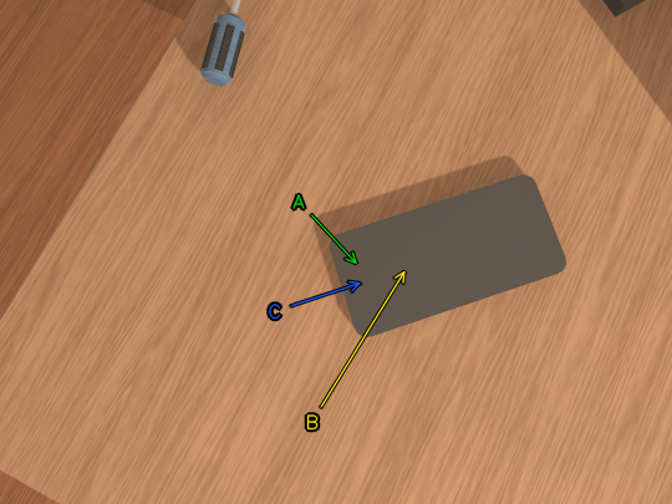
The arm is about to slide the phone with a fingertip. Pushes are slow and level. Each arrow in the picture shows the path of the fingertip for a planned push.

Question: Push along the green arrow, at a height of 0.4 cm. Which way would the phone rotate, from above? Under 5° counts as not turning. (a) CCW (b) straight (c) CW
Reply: a
